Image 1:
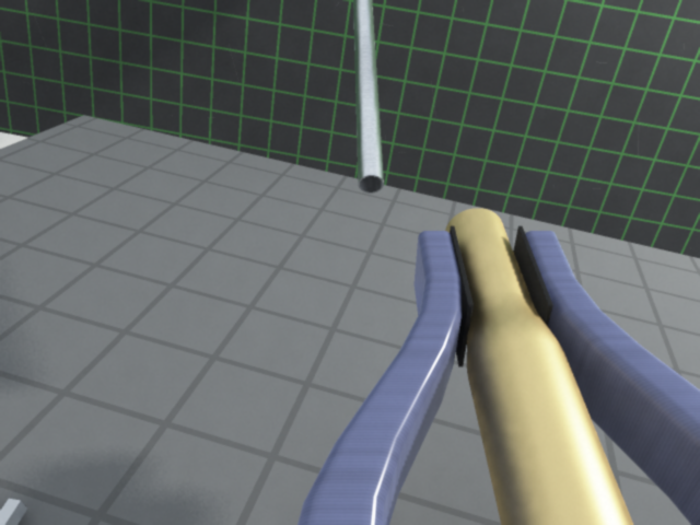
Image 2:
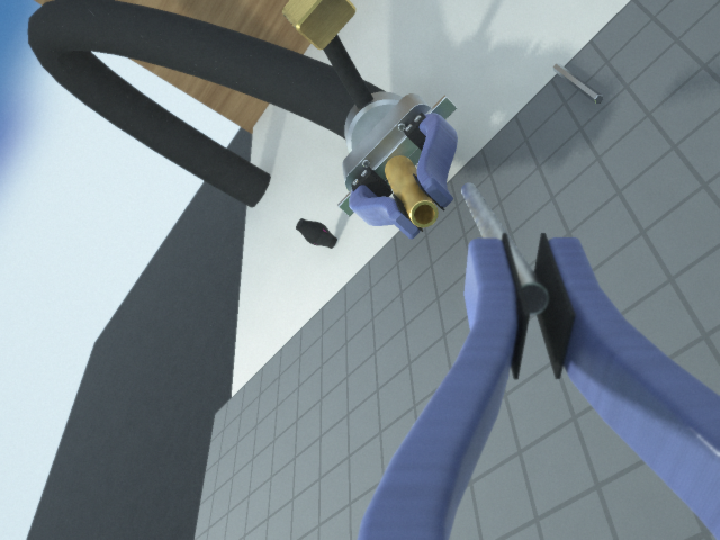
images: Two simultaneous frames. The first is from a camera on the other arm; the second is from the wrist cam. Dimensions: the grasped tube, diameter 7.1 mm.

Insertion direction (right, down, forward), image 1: [0.02, 0.61, -0.79]
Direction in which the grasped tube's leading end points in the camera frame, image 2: [0.09, -0.24, 0.97]
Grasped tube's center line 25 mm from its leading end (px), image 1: (368, 125)

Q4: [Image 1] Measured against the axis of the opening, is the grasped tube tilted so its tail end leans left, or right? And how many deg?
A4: 4 degrees right

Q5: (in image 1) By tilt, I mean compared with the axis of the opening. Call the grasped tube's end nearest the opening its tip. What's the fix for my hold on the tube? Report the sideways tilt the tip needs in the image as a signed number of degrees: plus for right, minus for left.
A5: 4°

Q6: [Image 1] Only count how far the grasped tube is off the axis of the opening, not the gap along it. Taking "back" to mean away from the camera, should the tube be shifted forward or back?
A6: back

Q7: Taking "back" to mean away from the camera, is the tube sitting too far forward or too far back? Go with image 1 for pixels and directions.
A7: too far forward
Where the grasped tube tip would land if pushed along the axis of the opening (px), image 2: (458, 178)
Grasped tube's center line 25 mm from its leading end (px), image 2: (473, 198)
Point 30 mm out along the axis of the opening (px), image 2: (436, 235)
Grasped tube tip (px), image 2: (468, 190)
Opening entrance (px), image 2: (424, 214)
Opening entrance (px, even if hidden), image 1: (473, 231)
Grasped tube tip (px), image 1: (371, 184)
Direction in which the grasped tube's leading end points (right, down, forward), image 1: [0.01, 0.77, -0.63]
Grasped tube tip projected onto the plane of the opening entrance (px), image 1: (375, 229)

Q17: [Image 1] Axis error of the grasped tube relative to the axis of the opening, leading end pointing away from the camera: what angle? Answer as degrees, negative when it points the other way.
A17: +13

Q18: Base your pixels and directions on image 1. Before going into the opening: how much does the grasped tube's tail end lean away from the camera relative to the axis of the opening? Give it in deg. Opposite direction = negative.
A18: -13
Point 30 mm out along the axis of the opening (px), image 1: (454, 170)
